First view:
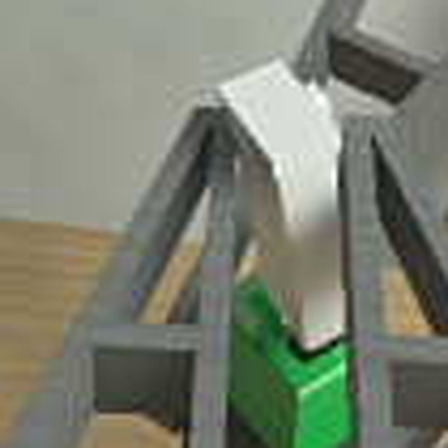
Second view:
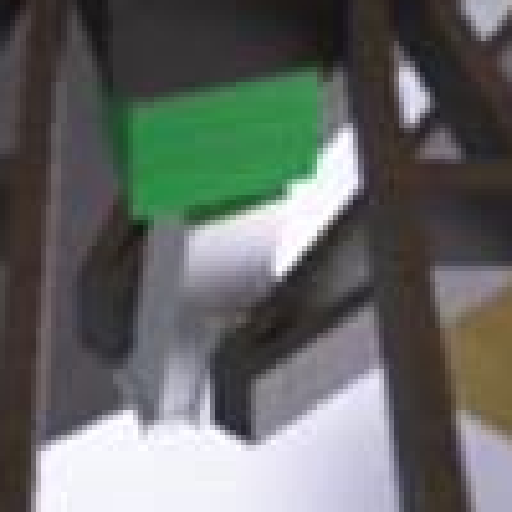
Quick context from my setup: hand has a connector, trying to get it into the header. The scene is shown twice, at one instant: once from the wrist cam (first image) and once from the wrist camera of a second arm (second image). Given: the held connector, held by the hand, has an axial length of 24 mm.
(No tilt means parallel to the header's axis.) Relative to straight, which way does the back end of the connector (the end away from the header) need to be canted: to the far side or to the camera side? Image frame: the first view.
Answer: Far side
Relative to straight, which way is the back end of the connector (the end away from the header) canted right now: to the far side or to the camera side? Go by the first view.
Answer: Camera side
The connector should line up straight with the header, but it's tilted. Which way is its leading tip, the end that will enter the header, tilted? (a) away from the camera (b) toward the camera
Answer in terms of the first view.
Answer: a
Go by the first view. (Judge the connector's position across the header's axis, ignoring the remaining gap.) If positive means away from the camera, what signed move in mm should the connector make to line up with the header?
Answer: +0.9 mm
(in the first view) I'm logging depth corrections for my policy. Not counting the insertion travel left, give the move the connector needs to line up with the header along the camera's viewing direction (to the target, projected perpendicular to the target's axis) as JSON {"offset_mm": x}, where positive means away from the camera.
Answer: {"offset_mm": 0.9}
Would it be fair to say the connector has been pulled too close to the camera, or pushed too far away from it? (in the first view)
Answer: pulled
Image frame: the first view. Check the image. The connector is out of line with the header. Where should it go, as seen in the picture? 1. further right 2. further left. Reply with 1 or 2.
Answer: 2
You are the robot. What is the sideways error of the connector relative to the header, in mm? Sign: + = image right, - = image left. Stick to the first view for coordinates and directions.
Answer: +1.1 mm
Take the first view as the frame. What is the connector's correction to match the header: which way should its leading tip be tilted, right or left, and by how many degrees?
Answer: Left, 10 degrees
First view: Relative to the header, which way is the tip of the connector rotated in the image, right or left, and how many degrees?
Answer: Right, 10 degrees
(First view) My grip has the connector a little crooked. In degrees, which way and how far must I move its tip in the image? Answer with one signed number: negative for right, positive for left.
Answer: 10°
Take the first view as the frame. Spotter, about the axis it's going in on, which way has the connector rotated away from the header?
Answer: Clockwise
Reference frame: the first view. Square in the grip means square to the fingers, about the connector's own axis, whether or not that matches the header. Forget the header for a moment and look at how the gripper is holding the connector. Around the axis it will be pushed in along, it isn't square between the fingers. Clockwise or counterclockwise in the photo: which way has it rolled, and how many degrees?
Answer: counterclockwise, 28 degrees
